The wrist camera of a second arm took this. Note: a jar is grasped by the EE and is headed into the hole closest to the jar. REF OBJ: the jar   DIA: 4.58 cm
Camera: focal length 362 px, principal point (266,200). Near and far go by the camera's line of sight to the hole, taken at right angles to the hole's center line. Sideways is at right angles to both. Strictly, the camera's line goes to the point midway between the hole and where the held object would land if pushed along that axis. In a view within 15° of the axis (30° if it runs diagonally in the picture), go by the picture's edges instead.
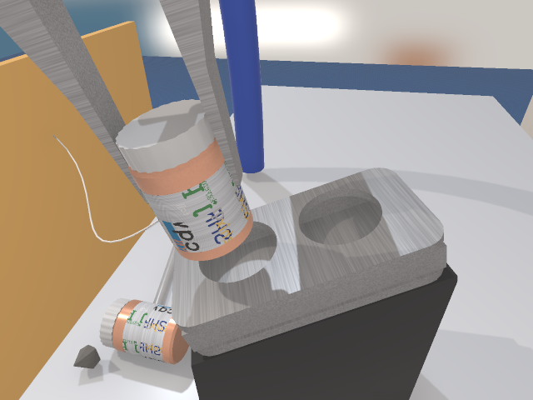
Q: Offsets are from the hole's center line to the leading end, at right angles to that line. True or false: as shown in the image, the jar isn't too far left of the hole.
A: False
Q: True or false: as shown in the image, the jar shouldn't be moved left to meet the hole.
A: True
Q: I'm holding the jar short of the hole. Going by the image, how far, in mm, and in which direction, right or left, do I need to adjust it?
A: 7 mm, right
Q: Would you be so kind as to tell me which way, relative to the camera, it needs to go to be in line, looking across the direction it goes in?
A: Away from the camera
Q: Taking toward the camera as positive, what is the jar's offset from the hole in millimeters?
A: 11 mm
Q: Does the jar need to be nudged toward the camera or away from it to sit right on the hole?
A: Away from it
